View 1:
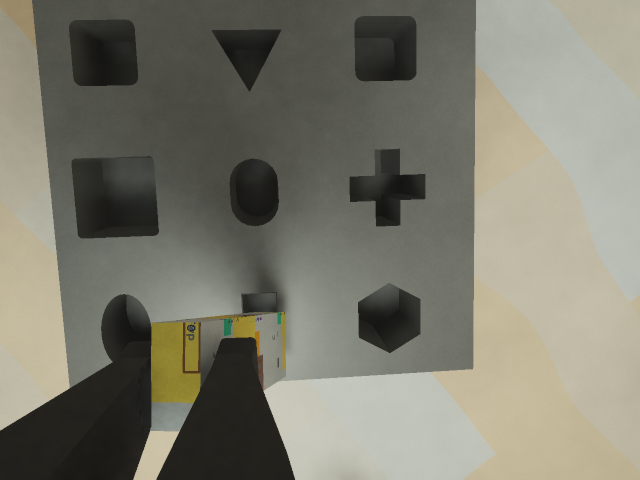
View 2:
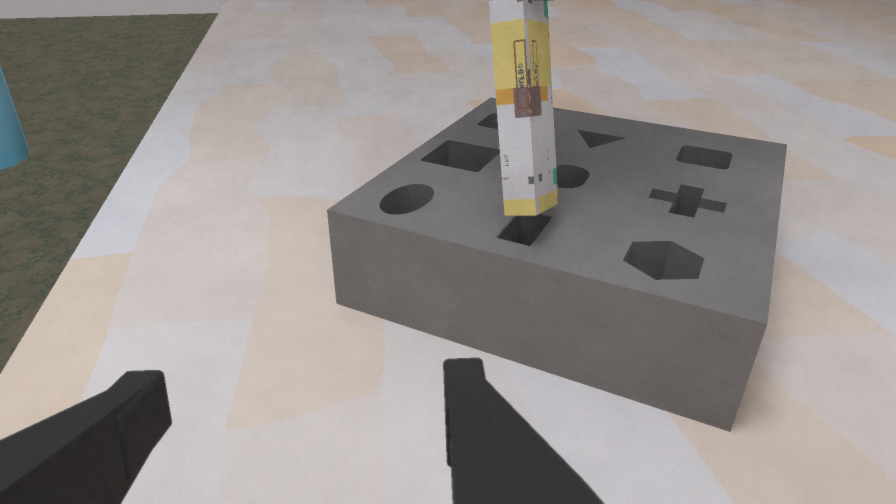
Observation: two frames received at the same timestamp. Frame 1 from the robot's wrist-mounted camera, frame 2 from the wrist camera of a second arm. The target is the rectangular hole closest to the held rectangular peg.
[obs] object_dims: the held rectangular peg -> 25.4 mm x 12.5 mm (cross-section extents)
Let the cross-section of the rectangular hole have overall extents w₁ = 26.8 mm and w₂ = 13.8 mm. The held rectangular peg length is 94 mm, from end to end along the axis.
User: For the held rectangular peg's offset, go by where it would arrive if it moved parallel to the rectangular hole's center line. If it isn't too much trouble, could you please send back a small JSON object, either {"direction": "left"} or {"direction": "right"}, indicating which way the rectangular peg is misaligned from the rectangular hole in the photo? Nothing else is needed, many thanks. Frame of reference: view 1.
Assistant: {"direction": "right"}
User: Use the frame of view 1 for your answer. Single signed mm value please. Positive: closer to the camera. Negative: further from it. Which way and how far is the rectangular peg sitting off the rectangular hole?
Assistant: -4.4
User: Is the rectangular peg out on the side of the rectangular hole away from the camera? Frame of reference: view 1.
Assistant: Yes
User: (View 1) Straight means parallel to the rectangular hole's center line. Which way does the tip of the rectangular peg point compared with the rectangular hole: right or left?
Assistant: Right
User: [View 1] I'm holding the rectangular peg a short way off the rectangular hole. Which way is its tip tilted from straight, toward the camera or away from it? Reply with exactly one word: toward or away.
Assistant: away
